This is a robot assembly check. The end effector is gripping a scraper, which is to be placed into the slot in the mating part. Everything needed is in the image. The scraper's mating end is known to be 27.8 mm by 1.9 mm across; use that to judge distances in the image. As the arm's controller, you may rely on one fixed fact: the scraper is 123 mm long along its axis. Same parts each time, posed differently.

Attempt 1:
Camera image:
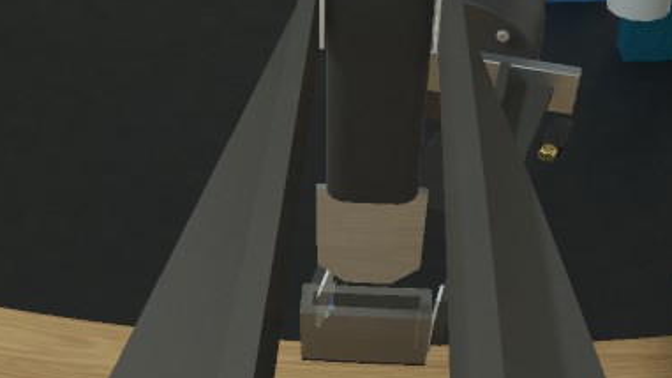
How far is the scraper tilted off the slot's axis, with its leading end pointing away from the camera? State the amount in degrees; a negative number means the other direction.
0
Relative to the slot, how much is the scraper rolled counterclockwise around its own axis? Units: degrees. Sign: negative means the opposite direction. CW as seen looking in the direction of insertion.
0
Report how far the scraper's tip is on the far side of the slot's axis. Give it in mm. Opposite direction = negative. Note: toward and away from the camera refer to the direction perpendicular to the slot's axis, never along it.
0
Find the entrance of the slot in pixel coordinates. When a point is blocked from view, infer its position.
(366, 300)
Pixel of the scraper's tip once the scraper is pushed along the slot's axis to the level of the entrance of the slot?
(366, 300)
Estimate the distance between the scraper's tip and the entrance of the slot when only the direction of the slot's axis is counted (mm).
9 mm

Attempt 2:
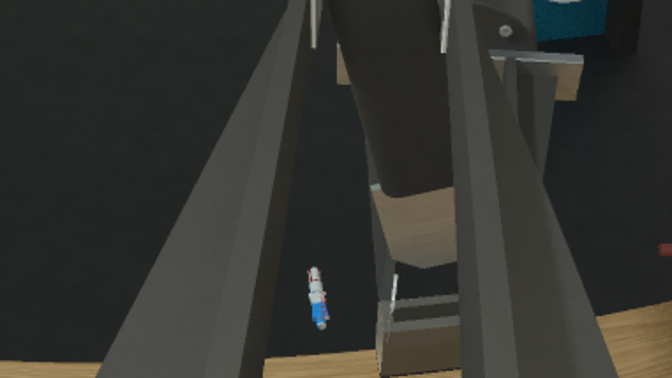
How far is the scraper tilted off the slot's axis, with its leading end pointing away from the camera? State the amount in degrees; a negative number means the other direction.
6
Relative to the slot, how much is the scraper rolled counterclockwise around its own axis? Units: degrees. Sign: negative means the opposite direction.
-2
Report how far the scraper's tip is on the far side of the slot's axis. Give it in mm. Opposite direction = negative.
8
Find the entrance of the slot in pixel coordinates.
(445, 309)
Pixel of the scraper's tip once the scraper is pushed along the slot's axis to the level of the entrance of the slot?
(441, 288)
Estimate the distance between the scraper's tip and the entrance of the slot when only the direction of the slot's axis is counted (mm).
12 mm

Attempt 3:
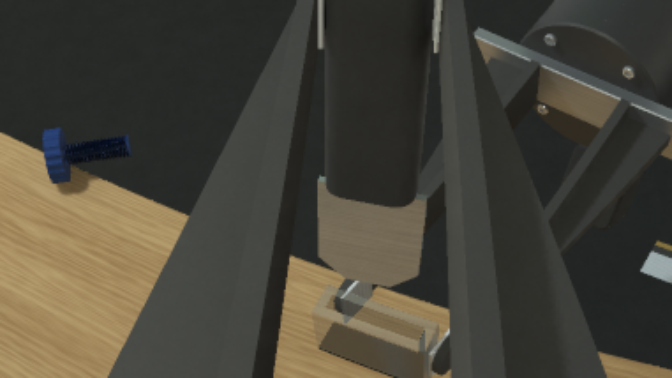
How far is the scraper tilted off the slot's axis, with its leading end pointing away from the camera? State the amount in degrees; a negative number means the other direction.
-6
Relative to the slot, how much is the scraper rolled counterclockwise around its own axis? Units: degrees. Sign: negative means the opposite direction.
11
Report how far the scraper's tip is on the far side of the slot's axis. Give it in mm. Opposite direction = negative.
-2
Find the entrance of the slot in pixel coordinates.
(374, 317)
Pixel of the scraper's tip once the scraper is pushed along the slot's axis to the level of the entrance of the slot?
(371, 323)
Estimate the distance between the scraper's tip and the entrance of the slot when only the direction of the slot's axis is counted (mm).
25 mm

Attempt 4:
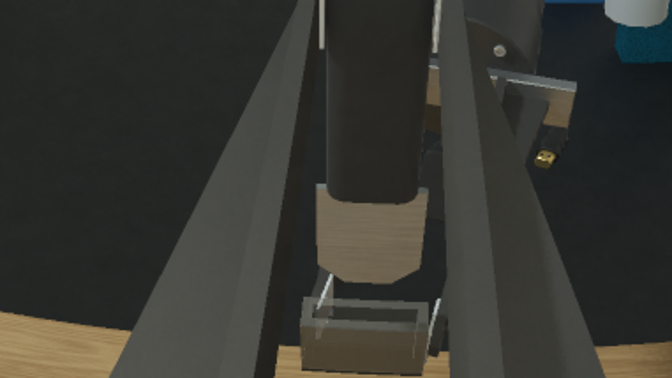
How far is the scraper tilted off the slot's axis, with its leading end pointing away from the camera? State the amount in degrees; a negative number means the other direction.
0
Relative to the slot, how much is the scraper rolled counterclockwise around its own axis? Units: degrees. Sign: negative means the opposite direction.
0
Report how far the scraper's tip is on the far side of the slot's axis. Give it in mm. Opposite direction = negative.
-1
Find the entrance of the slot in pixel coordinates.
(365, 314)
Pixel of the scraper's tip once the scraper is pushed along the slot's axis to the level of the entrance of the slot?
(365, 317)
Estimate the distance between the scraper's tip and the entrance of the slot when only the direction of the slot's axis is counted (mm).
18 mm
